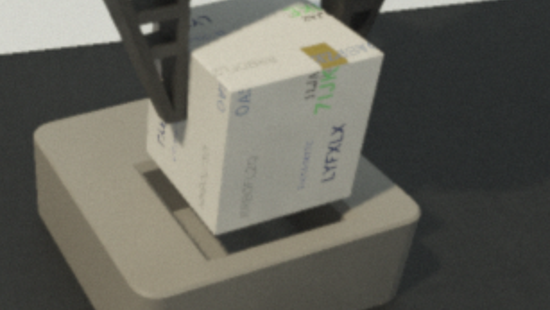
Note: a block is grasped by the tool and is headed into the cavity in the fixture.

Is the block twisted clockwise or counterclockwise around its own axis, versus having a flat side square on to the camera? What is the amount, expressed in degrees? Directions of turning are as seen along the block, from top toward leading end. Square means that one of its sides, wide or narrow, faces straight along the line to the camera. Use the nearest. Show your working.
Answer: Across its leading end, its midline runs from [180, 191] to [304, 157]
Square to the camera, that would run from [173, 166] to [316, 182]
So it's rolled about 35° counterclockwise
=> 35 deg counterclockwise
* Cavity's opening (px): [240, 189]
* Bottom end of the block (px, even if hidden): [243, 174]
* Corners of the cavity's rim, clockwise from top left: [142, 166], [266, 134], [347, 213], [210, 254]

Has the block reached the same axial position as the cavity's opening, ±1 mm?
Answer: No
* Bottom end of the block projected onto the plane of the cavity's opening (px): [241, 189]
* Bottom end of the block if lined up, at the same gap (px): [242, 174]
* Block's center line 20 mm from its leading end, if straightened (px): [252, 106]
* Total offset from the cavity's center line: 0.3 mm
